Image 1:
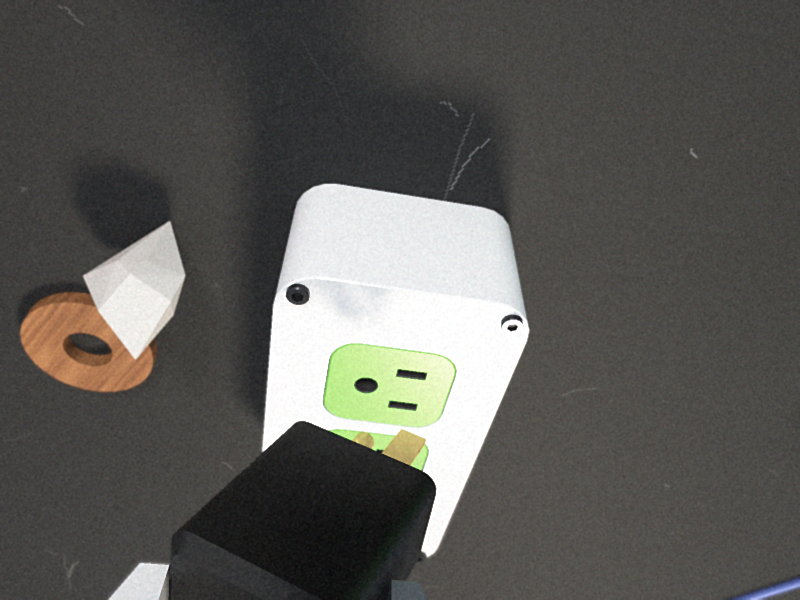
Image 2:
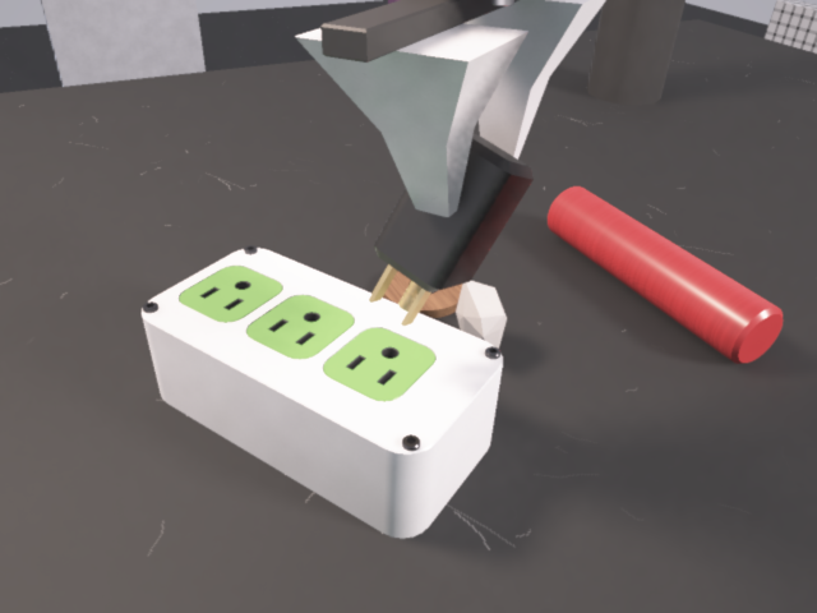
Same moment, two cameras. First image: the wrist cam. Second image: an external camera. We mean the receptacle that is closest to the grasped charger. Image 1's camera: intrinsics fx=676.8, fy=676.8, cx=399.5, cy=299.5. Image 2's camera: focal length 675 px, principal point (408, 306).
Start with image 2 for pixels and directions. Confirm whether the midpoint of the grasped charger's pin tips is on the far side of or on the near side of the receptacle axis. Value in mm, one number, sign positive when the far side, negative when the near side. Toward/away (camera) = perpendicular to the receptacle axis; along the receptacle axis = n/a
-3.0

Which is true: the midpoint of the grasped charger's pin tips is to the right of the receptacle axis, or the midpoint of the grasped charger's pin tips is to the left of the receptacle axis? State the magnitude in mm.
4.9 mm right

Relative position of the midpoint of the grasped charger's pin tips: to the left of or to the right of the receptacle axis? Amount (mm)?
4.9 mm right

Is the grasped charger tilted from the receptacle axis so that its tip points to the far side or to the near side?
Near side

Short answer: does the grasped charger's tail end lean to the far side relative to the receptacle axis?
Yes

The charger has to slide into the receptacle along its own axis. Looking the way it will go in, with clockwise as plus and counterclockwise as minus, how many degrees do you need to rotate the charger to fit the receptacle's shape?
+3.2°

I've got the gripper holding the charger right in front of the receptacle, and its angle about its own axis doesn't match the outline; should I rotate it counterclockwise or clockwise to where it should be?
Rotate it 3.2° clockwise.
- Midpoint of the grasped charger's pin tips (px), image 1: (388, 449)
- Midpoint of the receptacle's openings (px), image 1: (388, 388)
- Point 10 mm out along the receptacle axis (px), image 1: (387, 418)
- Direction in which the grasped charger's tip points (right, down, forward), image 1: [0.39, -0.32, 0.86]
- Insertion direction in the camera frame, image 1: [0.01, -0.66, 0.75]
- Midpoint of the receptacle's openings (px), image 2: (380, 361)
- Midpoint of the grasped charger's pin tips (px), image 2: (396, 310)
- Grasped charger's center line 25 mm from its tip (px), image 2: (436, 243)
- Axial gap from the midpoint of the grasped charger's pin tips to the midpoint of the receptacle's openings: 23.6 mm
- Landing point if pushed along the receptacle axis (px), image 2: (394, 367)
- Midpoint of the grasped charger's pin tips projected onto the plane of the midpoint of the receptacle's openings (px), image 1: (390, 373)

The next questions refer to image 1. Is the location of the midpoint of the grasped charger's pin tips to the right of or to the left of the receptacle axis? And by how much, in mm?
0.6 mm right

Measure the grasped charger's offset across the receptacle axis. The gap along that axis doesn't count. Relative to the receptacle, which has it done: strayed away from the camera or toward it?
toward

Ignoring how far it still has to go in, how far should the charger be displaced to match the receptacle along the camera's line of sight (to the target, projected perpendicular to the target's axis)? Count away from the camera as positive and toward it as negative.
+5.7 mm
